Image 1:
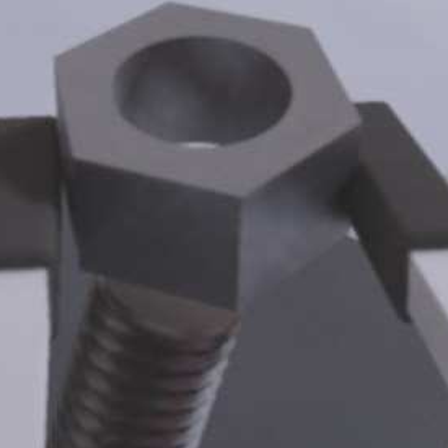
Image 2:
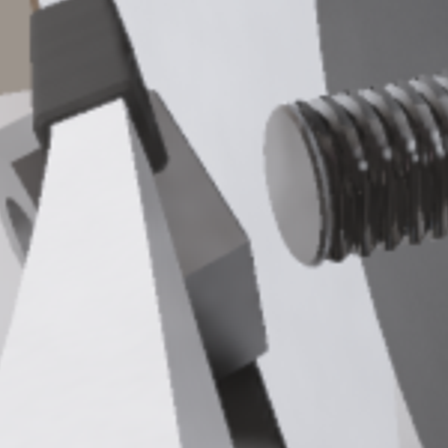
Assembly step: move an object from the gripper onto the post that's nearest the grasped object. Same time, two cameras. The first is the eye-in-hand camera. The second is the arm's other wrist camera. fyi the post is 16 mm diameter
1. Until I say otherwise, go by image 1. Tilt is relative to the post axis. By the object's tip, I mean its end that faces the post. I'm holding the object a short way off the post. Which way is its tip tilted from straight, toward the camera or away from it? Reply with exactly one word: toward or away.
away
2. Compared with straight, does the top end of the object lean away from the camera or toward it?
toward
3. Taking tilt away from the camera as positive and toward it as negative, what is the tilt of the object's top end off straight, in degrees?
-12°
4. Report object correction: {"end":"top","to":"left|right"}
{"end":"top","to":"right"}
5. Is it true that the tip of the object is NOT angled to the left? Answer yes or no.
yes
